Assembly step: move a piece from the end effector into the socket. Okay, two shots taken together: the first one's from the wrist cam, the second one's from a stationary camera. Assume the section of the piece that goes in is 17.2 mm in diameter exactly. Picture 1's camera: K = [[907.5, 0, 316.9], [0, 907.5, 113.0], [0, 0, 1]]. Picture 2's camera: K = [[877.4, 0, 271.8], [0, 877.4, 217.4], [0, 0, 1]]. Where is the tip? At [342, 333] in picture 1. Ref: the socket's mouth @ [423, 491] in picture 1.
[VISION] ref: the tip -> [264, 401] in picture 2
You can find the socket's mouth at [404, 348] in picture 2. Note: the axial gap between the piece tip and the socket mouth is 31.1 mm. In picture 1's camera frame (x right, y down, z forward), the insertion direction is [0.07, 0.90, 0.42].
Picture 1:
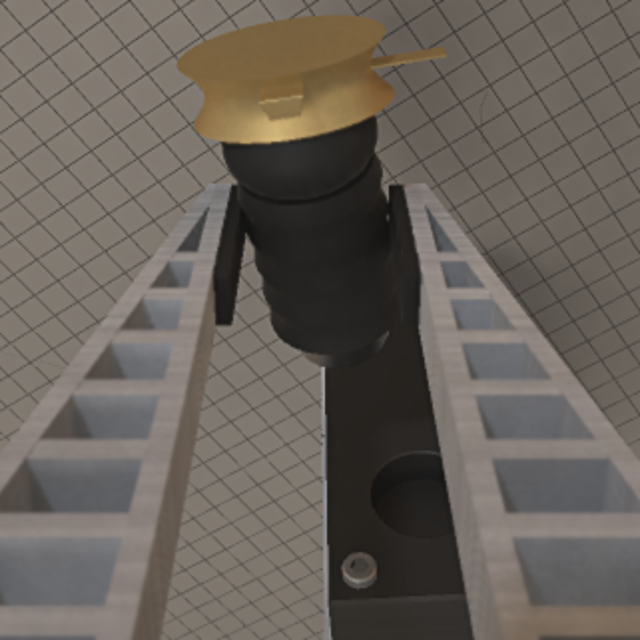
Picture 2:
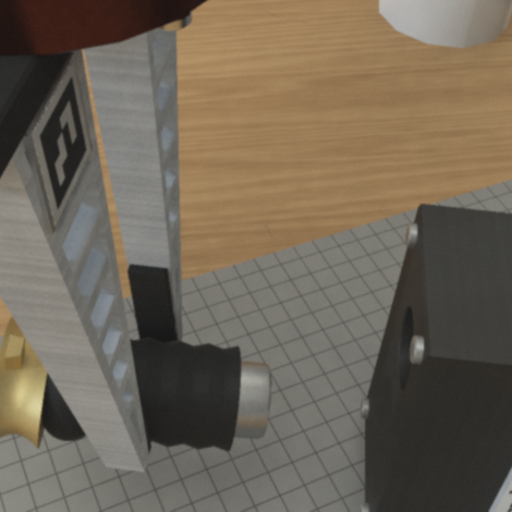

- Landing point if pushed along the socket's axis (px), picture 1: [352, 461]
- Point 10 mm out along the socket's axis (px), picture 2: [362, 344]

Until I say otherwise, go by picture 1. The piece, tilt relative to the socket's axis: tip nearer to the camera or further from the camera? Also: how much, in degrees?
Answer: Further, 6°

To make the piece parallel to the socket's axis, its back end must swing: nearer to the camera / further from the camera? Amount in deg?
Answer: Further, 6°
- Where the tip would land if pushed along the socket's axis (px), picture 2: [400, 415]

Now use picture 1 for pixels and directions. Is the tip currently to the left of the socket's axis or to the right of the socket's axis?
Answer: Left

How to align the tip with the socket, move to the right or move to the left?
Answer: Right
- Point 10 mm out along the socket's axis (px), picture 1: [422, 451]

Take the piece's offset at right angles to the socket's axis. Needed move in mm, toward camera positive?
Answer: 7.8 mm

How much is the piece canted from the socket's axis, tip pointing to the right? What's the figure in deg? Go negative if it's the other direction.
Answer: 5
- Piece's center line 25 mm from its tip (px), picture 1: [319, 226]

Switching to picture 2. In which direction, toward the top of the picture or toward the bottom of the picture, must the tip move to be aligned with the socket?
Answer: Up

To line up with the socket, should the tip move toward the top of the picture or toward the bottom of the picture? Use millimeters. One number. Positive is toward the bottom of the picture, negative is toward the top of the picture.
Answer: -15.3
